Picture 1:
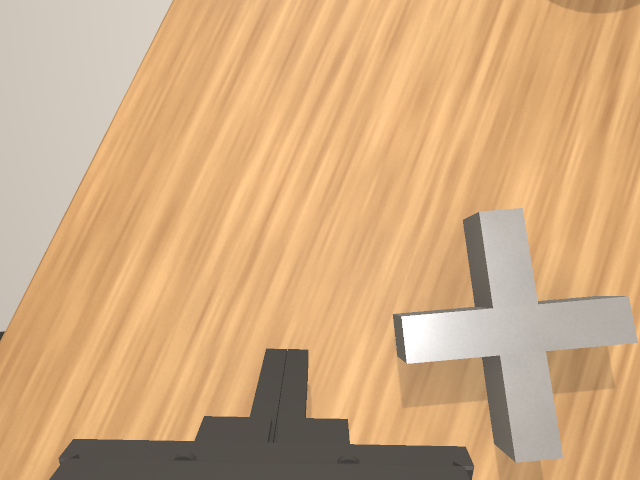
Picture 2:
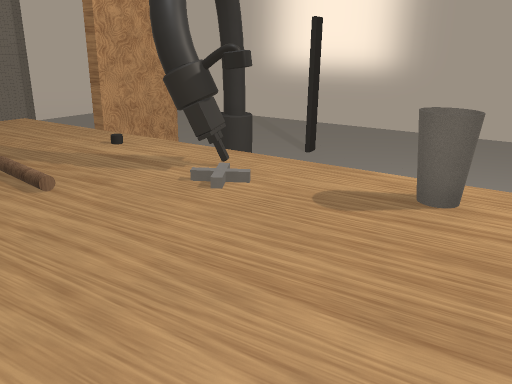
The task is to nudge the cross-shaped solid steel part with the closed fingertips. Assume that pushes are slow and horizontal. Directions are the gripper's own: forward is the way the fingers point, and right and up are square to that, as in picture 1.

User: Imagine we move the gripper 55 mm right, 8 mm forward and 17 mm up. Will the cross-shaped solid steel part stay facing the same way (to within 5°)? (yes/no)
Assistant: no
